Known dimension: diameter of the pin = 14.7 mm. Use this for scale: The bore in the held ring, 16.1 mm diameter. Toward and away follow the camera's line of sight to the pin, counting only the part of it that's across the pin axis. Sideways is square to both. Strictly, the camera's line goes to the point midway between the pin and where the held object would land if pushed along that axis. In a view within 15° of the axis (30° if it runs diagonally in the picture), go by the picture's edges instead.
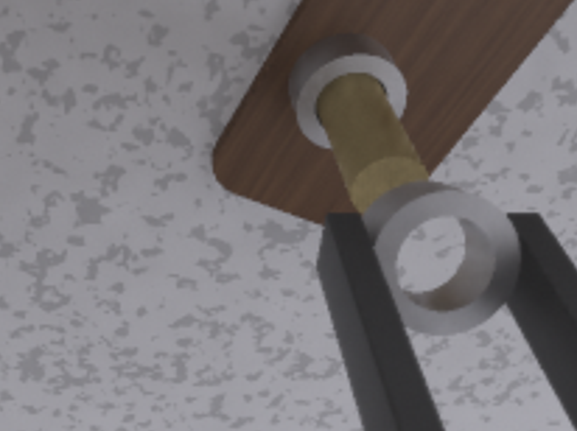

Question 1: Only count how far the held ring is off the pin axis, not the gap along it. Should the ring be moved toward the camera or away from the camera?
toward the camera
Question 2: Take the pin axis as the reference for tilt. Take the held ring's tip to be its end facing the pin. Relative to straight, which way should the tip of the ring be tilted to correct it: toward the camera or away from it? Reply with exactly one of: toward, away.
toward
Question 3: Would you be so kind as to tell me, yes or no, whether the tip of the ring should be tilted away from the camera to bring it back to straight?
No
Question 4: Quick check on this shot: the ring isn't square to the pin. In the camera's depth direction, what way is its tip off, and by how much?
Away from the camera, 23.5°
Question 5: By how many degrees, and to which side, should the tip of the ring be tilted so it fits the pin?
13.2° to the right
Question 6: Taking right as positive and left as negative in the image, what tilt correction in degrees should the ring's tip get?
13.2°
